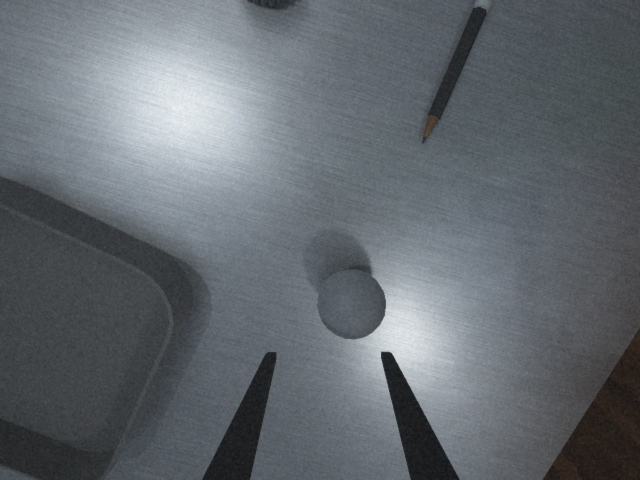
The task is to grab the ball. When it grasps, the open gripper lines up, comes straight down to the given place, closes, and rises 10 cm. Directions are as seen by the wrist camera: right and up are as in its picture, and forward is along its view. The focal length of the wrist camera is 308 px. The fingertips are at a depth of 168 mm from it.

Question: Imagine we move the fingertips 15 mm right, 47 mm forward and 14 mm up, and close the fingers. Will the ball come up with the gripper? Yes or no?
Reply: No

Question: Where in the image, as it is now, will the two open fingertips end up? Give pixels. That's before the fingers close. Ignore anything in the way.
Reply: [306, 310] and [388, 309]

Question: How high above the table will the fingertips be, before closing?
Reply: 43 mm
